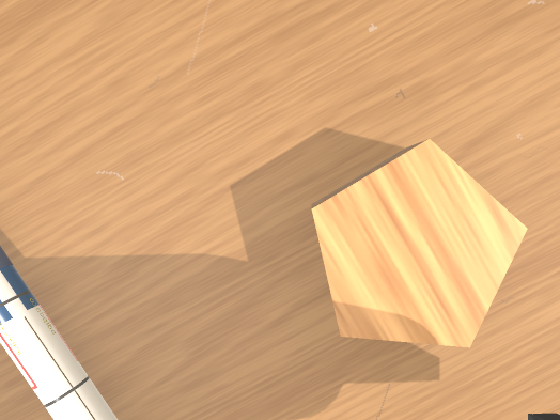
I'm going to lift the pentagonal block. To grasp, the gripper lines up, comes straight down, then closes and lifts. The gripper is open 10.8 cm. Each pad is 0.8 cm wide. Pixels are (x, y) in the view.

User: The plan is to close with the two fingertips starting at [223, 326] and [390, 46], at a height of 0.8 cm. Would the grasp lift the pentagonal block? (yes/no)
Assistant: no
